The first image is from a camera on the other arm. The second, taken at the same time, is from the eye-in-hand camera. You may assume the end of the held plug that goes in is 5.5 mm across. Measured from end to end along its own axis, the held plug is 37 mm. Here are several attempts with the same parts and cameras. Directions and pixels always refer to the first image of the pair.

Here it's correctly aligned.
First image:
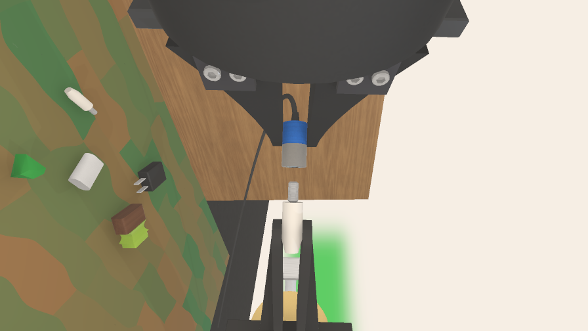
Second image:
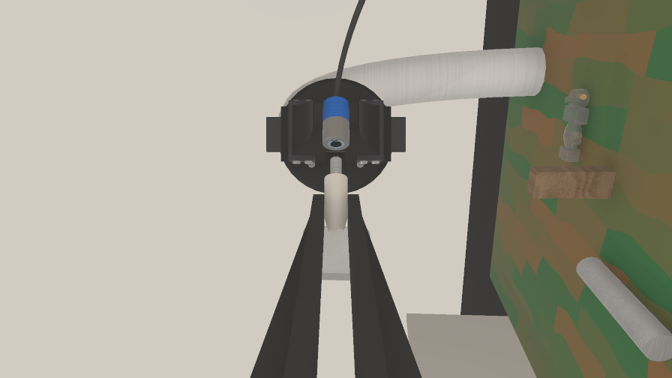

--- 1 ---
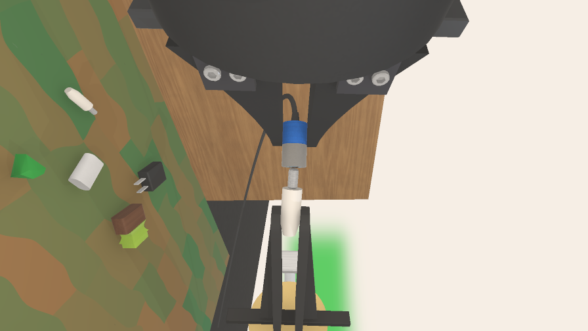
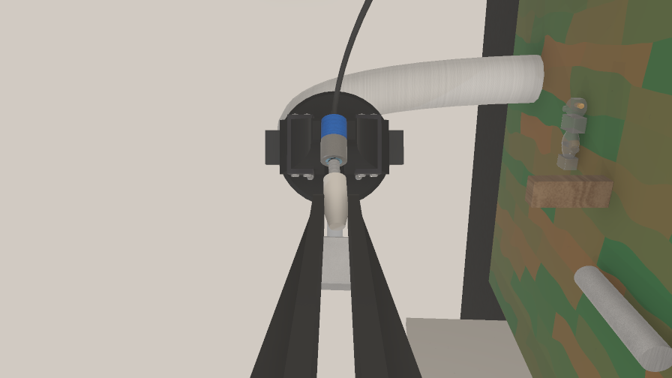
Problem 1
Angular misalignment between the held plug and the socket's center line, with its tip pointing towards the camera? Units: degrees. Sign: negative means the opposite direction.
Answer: +9.9

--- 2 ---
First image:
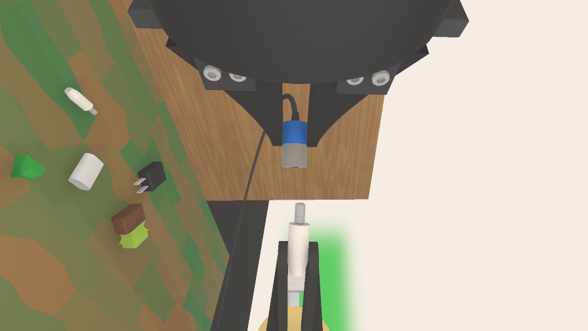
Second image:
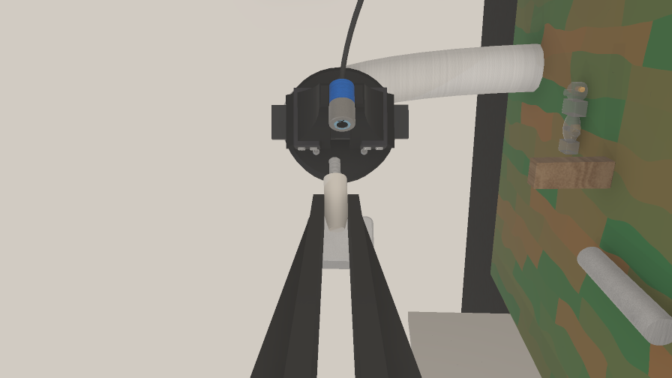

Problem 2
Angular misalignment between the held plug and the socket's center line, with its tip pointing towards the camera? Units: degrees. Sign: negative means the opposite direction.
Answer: +2.5

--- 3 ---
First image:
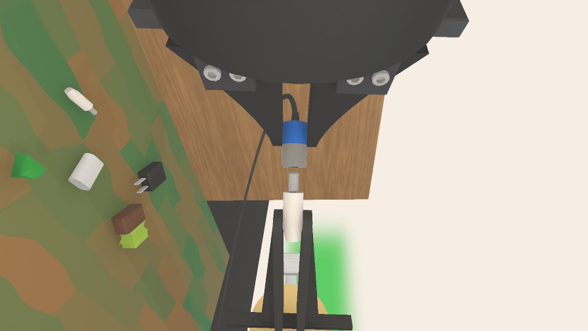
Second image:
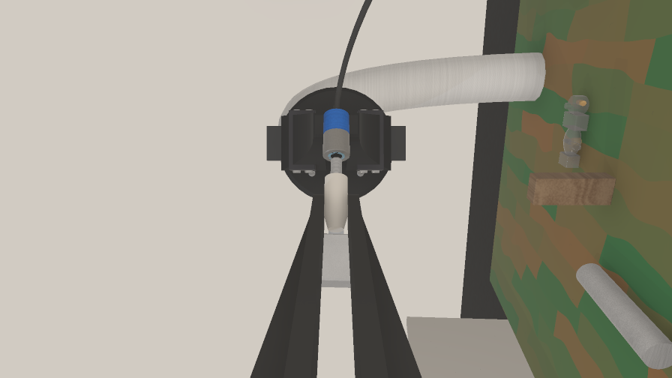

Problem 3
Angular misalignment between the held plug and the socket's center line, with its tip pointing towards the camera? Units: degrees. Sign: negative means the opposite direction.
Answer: +3.0
